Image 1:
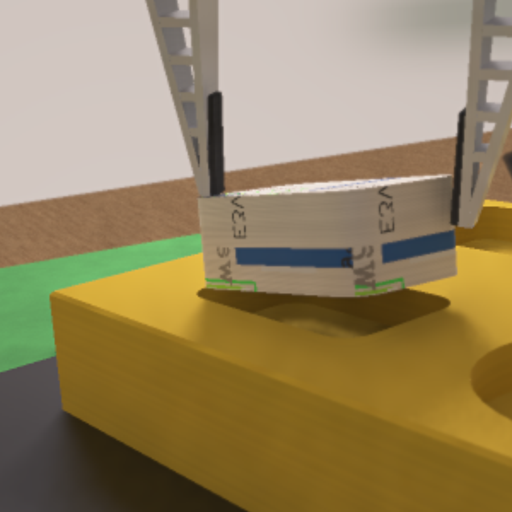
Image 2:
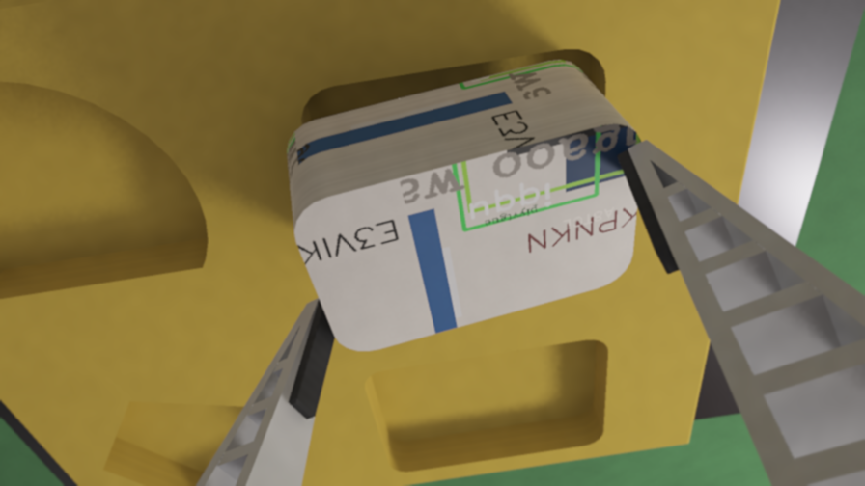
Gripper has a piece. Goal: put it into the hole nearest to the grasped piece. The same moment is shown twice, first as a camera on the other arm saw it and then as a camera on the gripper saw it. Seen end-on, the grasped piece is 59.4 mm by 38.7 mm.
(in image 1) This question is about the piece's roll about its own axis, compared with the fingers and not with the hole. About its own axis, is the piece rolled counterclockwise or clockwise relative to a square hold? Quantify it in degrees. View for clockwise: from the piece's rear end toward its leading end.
clockwise, 24 deg

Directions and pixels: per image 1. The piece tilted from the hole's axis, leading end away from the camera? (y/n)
no

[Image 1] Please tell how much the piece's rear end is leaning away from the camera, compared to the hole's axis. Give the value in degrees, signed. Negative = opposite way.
8

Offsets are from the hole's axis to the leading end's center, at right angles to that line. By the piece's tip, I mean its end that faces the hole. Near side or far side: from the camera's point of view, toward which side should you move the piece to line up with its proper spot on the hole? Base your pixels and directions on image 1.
Far side

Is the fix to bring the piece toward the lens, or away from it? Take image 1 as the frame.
Away from the lens, 2.3 mm.

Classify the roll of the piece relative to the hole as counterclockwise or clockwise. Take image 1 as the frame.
counterclockwise

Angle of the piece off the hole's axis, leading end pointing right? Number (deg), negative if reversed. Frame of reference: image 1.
3

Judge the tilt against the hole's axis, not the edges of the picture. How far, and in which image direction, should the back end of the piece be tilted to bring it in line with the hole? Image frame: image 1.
3° to the right

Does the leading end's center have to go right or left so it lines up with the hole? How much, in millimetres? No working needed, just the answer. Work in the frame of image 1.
left, 2.2 mm

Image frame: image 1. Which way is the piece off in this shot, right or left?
It's off to the right.
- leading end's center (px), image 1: (325, 280)
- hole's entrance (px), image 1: (317, 297)
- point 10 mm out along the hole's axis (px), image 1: (316, 260)
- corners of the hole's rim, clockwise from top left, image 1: (184, 293), (293, 262), (464, 301), (348, 342)
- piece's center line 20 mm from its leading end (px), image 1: (319, 202)
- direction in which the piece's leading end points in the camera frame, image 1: [0.10, 0.98, 0.16]
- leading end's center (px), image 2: (447, 173)
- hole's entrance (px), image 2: (460, 158)
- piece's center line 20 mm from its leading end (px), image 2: (473, 234)
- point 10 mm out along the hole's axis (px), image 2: (465, 183)
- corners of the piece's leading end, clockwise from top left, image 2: (276, 129), (585, 51), (583, 207), (331, 275)
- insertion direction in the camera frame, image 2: [-0.08, -0.61, 0.79]
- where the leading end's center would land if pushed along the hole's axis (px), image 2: (445, 160)
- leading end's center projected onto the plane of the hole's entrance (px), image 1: (325, 299)

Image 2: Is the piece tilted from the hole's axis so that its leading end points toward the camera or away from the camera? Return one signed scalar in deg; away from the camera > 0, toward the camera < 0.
-4

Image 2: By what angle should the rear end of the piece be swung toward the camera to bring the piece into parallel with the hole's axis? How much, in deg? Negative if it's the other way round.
4
